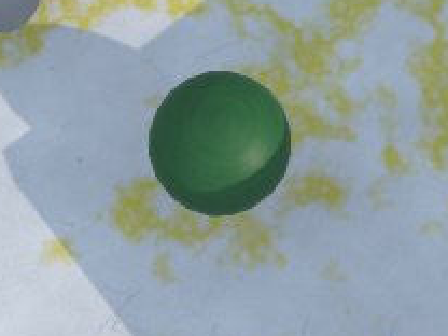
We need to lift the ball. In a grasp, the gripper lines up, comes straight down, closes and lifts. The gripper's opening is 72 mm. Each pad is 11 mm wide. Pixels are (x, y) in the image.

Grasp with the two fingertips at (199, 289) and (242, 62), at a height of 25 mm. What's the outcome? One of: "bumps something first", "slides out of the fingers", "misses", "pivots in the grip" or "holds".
holds
